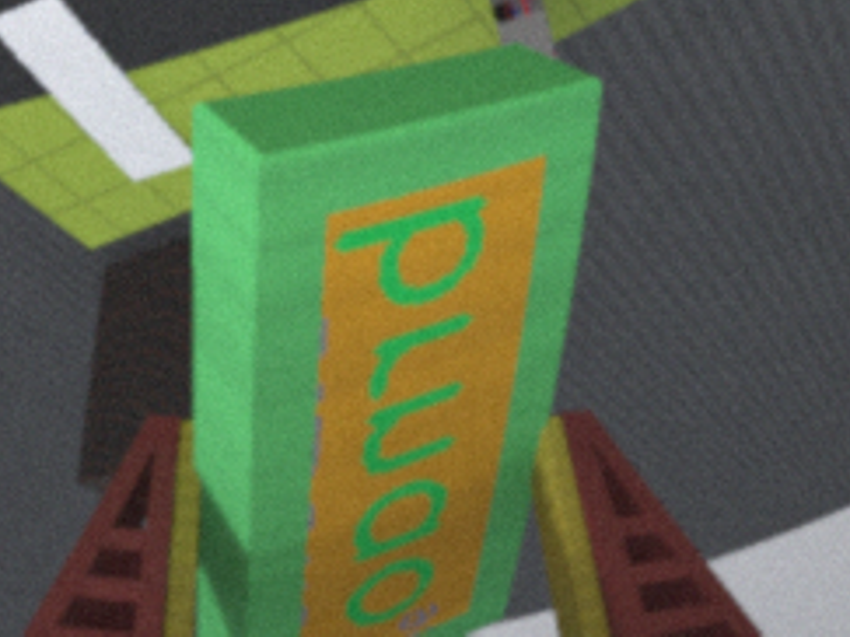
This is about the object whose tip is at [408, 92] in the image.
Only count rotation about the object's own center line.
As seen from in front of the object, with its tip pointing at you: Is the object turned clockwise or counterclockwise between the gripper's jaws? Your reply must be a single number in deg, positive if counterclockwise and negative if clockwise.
27
